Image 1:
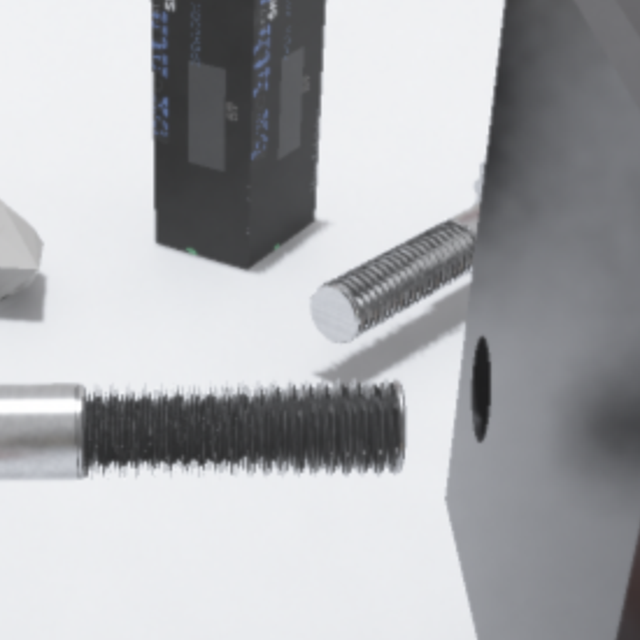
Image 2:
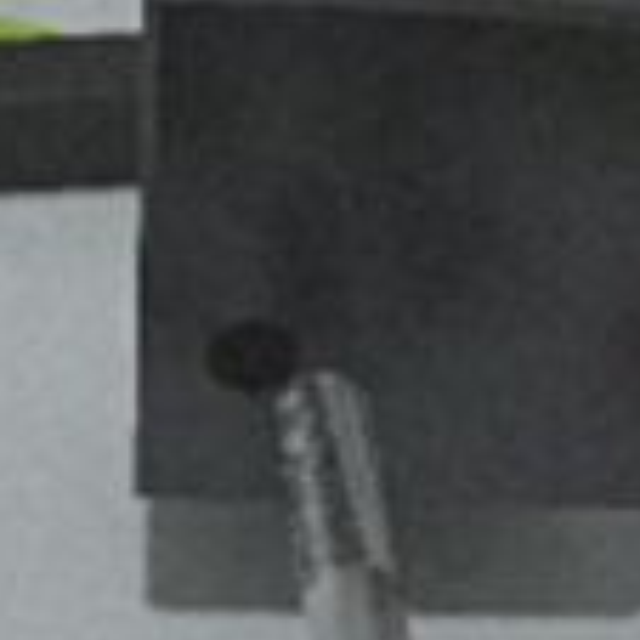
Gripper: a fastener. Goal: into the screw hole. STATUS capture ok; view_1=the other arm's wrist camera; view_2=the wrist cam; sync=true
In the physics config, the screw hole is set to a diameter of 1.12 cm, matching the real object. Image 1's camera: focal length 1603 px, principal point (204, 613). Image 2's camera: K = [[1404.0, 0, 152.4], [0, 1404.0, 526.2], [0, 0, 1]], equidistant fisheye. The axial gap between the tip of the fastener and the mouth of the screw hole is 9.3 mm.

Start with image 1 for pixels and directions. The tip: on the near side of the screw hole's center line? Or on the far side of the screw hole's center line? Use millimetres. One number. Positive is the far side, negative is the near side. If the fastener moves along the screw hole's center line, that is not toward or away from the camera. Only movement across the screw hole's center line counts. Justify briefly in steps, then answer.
Image 1: tip at (399, 427), screw hole at (481, 389)
Image 2: tip at (321, 405), screw hole at (252, 357)
Let g be the gap along the axis, d the offset away from image 1's camera, and s the offset downward in image 1
s ≈ 3.8 mm
In image 1 it looks 8.0 mm out along the axis: 0.98 g + 0.18 d = 8.0
In image 2 it looks 7.5 mm across the axis (right is positive): -0.91 d + 0.41 s = 7.5
Solving: g = 9.4 mm, d = -6.5 mm
Final answer: -6.5

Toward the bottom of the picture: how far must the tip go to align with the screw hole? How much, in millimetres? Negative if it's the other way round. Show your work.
Tip at (399, 427), screw hole at (481, 389)
Gap along the axis ≈ 9.3 mm
Pushed straight in, it lands at (492, 427)
Its miss has a component of 37.5 px toward the bottom of the picture
Scale that way ≈ 9.85 px/mm
Offset = 37.5 / 9.85 = 3.8 mm
Final answer: -3.8

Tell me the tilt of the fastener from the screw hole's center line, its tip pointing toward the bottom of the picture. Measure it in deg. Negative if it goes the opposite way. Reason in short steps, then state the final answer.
Tip at (399, 427)
30 mm back along its center line: (99, 431)
If it were straight, that would be at (99, 428)
The difference has a component of 2.7 px toward the bottom of the picture
At about 10.06 px/mm, that's 2.7 / 10.06 = 0.3 mm
Its tail end leans asin(0.3 / 30) = 1° that way, so its tip points toward the top of the picture
Final answer: -1
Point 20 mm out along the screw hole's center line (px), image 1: (288, 390)
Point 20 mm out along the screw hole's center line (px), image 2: (260, 463)
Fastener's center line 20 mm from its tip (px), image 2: (340, 521)
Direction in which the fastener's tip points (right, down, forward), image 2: [-0.01, -0.67, 0.75]
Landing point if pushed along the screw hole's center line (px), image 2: (314, 358)
